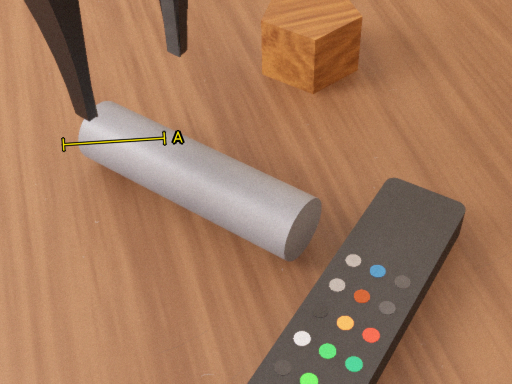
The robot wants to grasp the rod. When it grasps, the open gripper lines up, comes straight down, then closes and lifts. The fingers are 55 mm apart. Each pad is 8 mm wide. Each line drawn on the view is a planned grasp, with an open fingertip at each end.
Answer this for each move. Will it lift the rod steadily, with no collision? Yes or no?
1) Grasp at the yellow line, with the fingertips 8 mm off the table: No
